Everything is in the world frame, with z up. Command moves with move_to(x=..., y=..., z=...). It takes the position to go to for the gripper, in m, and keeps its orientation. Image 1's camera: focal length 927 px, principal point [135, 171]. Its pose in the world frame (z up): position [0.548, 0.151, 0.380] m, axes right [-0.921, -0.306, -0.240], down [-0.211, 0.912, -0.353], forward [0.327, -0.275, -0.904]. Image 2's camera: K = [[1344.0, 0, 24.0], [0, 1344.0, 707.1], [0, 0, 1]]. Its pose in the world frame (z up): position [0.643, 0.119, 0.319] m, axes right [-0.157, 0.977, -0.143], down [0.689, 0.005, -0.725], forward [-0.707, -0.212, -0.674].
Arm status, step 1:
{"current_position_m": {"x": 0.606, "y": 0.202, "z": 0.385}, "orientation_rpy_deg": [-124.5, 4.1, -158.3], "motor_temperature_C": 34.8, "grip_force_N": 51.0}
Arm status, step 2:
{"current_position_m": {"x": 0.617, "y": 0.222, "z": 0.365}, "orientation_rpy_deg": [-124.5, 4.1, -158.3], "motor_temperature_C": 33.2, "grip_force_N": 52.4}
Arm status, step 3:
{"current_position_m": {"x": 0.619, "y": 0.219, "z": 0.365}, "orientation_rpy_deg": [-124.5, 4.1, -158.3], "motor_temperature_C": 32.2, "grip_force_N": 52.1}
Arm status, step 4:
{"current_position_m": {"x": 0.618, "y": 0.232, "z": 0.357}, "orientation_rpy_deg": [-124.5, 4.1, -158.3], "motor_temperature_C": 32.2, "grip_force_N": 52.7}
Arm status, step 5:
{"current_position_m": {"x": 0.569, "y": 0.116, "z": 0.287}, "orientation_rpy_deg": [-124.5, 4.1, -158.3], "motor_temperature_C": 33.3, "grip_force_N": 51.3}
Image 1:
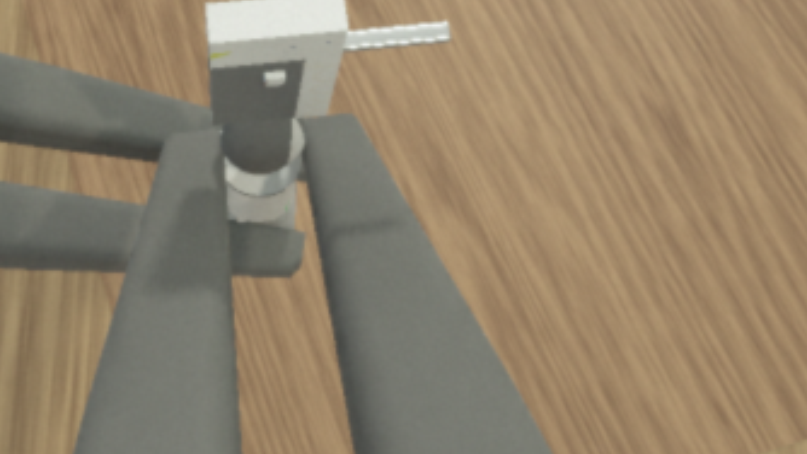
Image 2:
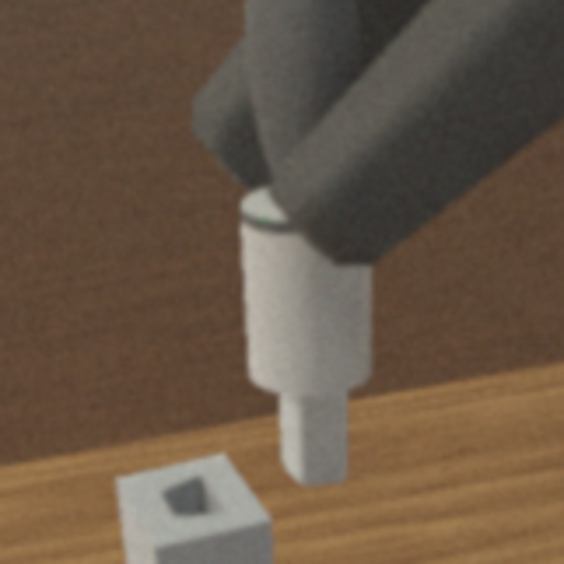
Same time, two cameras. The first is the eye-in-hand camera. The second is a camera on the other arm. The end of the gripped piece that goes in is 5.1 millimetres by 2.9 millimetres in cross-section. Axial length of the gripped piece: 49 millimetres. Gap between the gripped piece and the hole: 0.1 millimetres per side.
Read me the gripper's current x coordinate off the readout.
0.569 m

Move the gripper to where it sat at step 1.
move_to(x=0.606, y=0.202, z=0.385)
